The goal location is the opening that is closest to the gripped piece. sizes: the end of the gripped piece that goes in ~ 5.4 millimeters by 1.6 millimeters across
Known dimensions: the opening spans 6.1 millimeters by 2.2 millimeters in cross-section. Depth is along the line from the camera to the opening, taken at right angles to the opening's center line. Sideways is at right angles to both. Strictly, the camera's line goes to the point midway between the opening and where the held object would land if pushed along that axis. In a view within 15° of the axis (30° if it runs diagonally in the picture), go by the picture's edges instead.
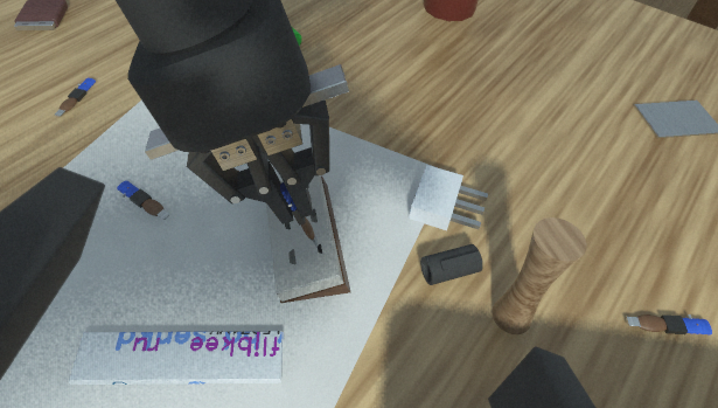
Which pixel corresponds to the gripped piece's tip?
(316, 243)
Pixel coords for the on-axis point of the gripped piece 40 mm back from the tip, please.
(286, 191)
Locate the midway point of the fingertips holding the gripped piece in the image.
(296, 210)
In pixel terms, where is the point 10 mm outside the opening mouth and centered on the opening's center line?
(314, 240)
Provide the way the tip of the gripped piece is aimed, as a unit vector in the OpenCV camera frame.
[0.38, 0.75, 0.54]
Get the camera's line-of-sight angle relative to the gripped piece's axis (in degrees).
50°
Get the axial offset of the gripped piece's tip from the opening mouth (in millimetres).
6 mm
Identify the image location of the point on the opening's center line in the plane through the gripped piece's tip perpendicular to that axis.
(316, 243)
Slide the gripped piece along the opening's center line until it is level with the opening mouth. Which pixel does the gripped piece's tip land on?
(319, 248)
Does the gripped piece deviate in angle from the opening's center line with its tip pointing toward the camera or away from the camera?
toward
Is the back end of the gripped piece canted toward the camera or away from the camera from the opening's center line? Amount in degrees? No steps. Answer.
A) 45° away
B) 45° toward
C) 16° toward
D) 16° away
D
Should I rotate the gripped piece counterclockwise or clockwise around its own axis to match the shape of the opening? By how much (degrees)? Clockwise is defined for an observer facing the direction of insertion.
Can't tell exactly from this view: somewhere between 11° clockwise and 23° counterclockwise. A closer look or another angle would help.
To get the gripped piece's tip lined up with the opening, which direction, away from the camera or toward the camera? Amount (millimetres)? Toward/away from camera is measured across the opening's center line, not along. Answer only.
0 mm
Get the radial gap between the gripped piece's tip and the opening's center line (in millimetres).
0 mm
